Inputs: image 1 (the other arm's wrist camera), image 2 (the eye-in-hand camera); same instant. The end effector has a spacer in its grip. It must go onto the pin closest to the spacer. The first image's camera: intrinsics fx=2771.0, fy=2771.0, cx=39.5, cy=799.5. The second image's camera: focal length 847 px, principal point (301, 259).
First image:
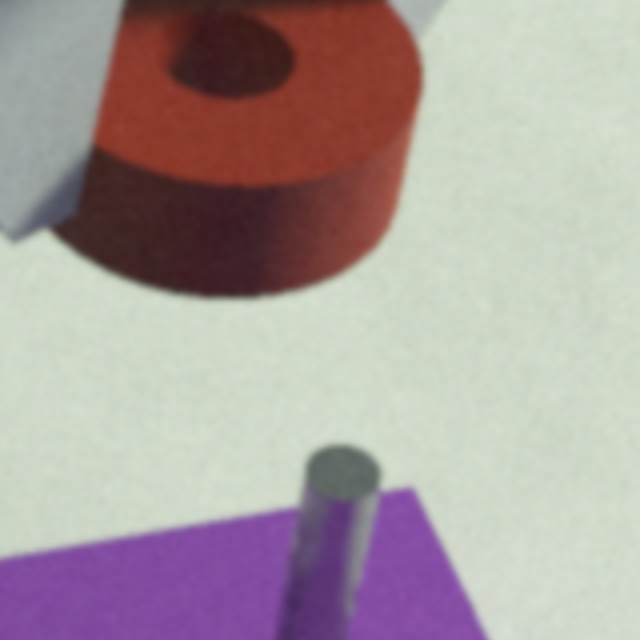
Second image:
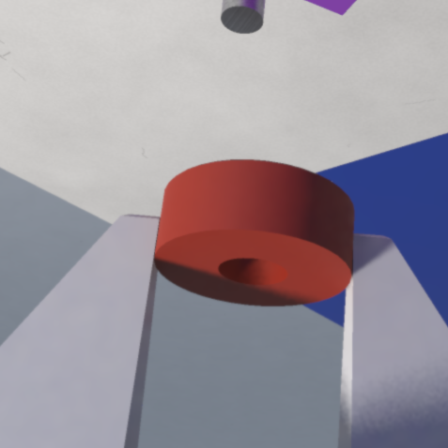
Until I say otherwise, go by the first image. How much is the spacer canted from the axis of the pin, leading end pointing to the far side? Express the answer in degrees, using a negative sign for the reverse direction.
-1
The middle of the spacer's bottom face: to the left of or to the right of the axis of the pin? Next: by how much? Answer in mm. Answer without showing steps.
14 mm left
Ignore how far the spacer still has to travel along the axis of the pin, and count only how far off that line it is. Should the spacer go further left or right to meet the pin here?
right
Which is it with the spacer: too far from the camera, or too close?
Too far from the camera, 6 mm.
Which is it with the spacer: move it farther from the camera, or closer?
Move it closer to the camera, 6 mm.
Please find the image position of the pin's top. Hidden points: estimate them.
(343, 471)
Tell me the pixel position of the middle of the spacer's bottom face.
(208, 173)
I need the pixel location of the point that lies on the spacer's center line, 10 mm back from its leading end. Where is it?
(223, 65)
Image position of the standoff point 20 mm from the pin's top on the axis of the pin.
(380, 287)
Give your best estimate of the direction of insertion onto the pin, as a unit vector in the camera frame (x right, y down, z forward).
[-0.05, 0.61, 0.79]
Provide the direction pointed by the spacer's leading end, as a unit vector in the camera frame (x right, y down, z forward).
[-0.07, 0.61, 0.79]
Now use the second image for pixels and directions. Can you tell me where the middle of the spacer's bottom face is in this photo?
(259, 206)
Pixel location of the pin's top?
(242, 20)
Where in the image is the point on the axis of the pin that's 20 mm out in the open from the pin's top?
(230, 134)
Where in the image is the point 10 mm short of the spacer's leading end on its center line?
(253, 265)
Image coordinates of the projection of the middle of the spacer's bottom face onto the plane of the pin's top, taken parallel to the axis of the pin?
(269, 80)
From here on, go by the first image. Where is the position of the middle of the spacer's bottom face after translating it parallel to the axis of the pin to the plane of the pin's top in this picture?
(180, 393)
